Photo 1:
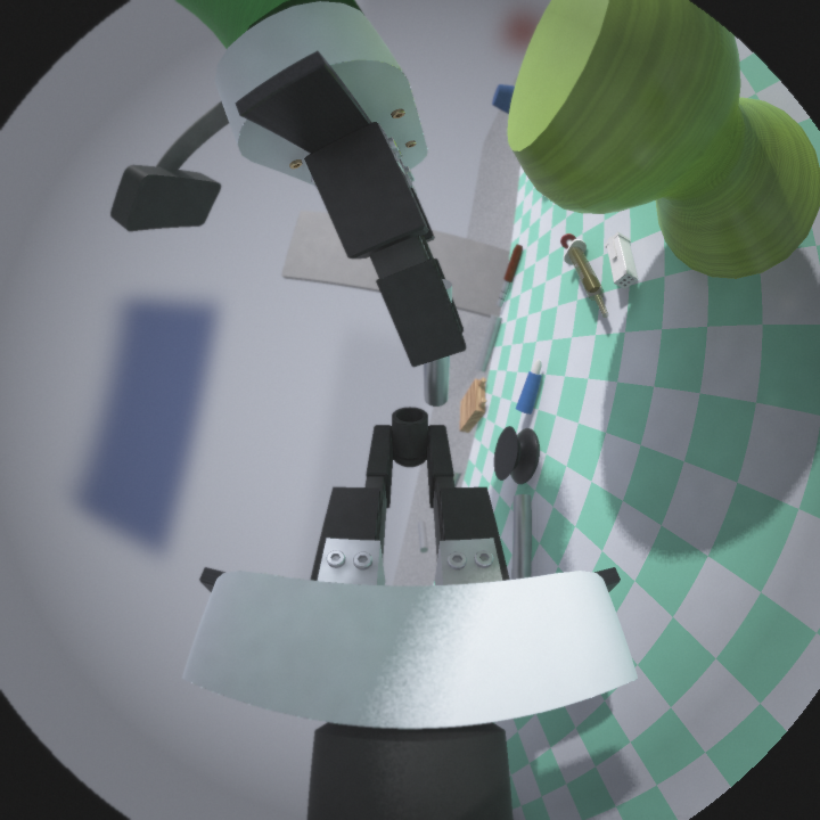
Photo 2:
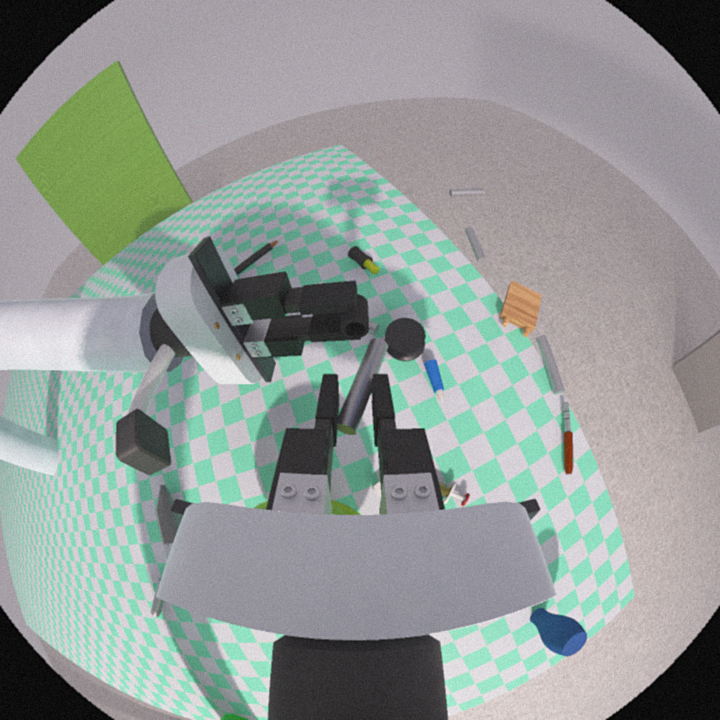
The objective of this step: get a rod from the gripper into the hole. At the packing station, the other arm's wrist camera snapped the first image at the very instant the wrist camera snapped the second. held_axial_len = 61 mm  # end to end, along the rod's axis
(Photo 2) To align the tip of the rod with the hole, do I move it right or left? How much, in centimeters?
Left, 1.44 cm

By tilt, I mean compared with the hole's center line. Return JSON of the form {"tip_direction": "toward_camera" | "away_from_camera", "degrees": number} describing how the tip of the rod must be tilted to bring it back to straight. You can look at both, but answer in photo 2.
{"tip_direction": "toward_camera", "degrees": 2}

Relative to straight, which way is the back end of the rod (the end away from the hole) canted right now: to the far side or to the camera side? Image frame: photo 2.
Camera side

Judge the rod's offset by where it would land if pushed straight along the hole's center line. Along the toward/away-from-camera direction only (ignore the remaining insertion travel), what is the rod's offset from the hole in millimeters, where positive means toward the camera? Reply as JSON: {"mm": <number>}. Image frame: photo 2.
{"mm": -12.2}

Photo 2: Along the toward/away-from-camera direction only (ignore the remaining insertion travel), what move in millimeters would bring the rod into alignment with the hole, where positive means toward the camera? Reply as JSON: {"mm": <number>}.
{"mm": 12.2}

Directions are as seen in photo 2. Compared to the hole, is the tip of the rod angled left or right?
Right.
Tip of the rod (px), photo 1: (436, 397)
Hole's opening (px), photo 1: (410, 415)
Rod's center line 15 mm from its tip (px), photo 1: (436, 375)
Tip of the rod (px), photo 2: (378, 344)
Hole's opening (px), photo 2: (355, 329)
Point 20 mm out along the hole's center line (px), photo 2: (355, 355)
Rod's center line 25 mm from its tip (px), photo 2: (366, 375)
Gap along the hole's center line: 0.24 cm
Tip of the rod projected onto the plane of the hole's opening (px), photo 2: (378, 342)
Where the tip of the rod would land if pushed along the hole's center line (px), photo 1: (435, 402)

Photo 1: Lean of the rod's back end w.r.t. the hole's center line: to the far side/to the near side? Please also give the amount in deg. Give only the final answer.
Near side, 19°

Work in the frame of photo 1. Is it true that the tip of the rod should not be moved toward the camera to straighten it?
No
